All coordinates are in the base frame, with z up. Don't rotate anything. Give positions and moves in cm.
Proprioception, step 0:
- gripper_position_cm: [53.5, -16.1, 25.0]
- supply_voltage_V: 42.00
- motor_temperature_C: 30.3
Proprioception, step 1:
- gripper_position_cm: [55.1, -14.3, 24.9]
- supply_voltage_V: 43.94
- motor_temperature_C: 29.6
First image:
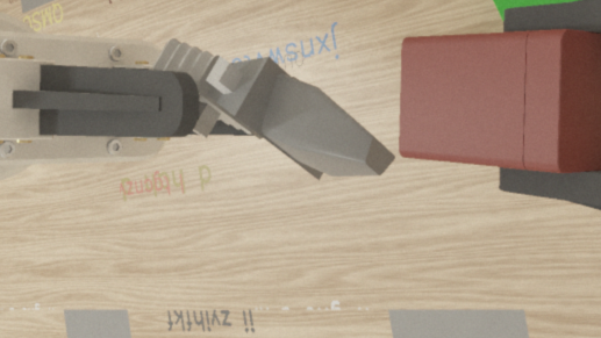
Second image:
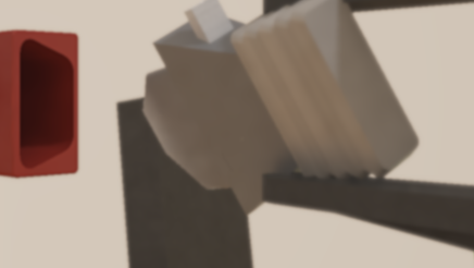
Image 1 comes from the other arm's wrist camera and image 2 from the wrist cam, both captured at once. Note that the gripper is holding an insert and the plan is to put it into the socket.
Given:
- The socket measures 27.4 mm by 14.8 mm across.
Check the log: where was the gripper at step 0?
[53.5, -16.1, 25.0]

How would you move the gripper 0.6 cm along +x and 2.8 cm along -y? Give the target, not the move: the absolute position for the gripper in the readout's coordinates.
[55.7, -17.1, 24.9]

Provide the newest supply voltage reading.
43.94 V
